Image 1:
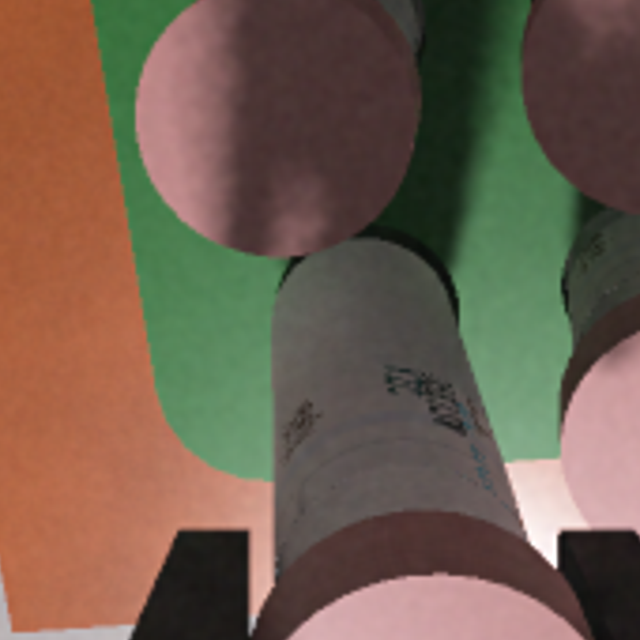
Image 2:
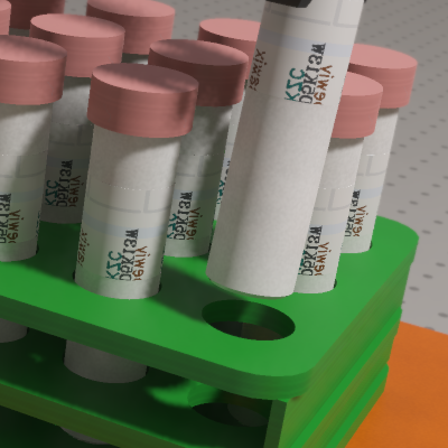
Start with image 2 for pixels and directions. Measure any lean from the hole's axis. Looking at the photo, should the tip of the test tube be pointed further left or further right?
It should be pointed further right.
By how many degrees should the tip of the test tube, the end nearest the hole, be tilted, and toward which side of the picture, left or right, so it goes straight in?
2.7° to the right
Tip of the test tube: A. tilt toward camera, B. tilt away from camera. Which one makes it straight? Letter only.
B
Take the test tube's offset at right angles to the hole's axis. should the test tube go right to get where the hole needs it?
yes
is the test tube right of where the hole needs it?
no
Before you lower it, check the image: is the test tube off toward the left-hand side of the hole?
Yes
